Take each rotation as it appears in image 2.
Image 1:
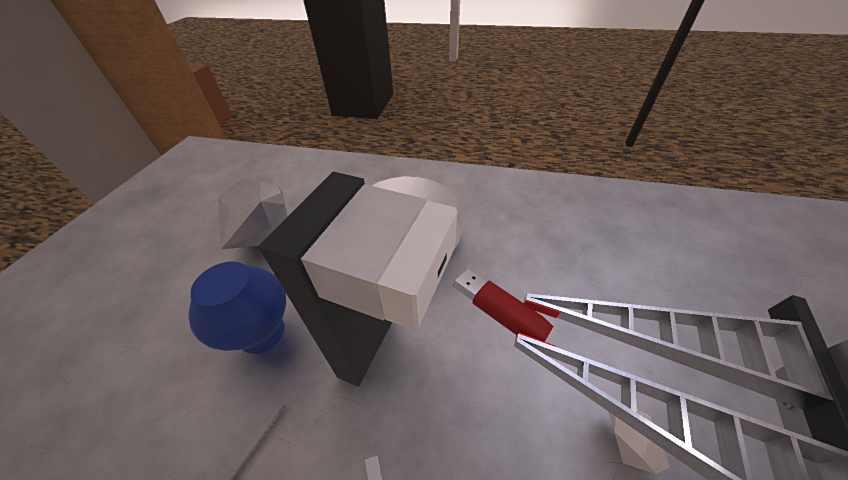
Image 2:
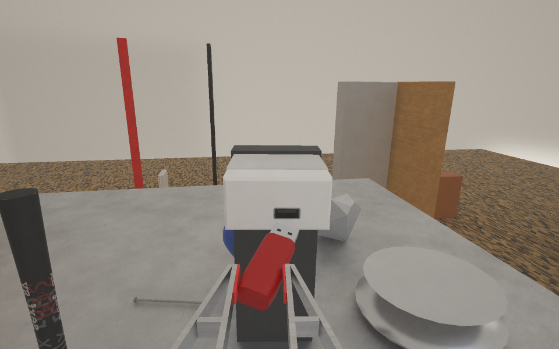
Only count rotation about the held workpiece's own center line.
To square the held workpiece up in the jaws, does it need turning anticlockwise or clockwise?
Anticlockwise
